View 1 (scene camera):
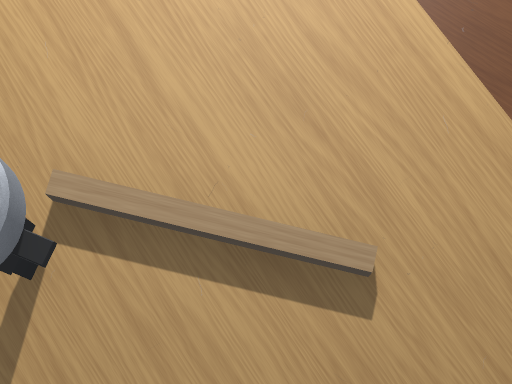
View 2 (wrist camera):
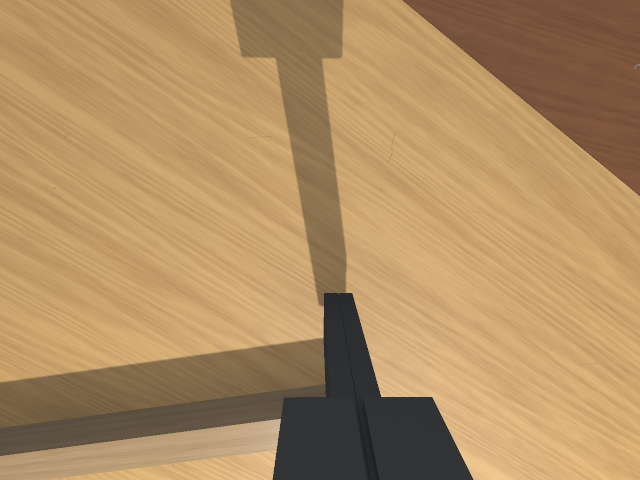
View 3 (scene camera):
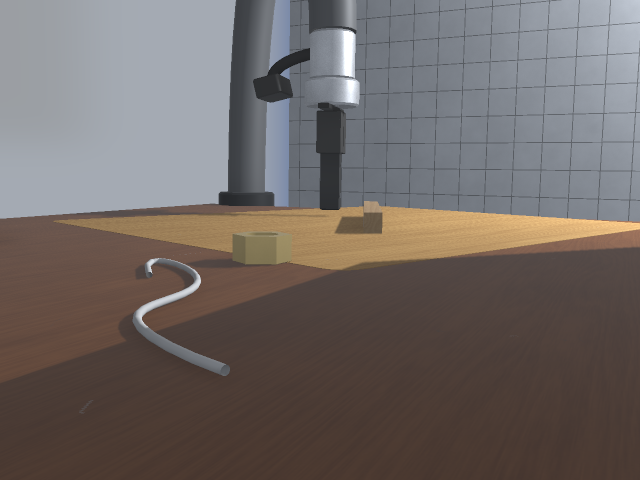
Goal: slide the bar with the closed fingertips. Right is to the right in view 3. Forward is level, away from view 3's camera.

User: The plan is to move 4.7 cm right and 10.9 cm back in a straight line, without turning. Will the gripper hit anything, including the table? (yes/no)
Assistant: yes
